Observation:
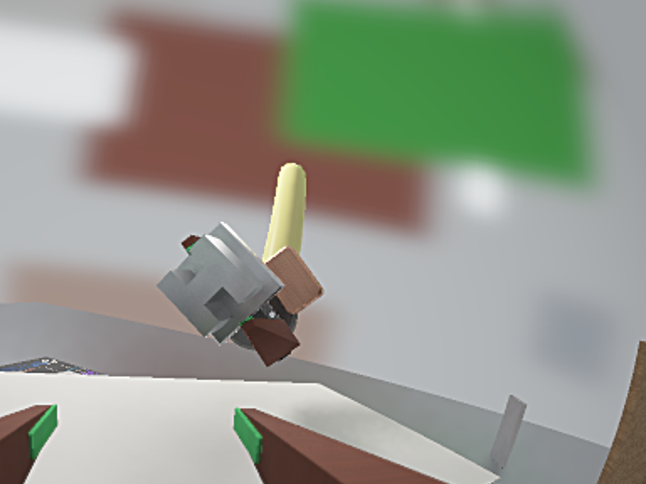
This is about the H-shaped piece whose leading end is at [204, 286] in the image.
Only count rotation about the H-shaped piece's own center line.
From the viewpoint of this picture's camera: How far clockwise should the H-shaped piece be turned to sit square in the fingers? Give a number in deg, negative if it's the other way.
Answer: +6
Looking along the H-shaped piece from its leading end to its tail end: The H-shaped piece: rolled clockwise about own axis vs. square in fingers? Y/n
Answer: no
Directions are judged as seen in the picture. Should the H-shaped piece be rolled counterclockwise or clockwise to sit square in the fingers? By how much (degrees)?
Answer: clockwise, 6°
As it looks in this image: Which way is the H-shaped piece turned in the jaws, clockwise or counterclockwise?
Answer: counterclockwise
